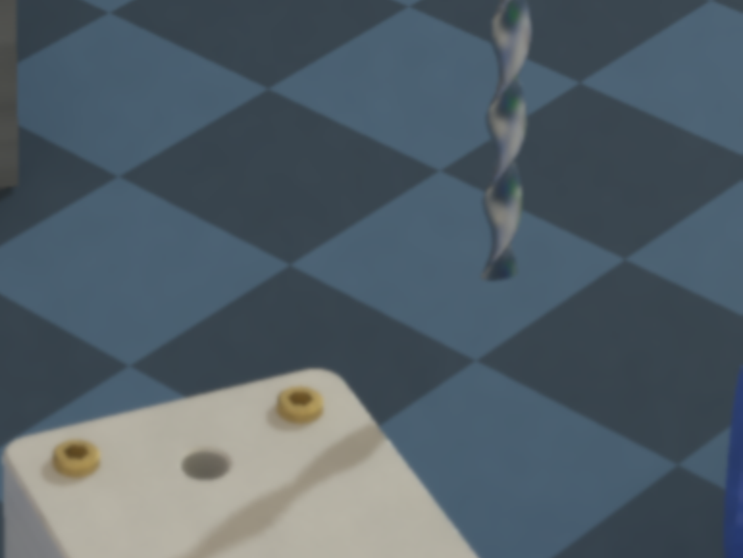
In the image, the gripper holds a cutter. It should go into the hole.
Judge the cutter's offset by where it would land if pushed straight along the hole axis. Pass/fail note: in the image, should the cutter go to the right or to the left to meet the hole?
To the left
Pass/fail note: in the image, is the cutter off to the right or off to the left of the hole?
Off to the right
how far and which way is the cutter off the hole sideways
24.5 mm right
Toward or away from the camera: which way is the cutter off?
Away from the camera
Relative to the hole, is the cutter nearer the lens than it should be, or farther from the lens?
Farther
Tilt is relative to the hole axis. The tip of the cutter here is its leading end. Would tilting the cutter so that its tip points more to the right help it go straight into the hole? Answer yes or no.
no
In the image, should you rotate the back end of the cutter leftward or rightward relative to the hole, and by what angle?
Rightward, 1.9°
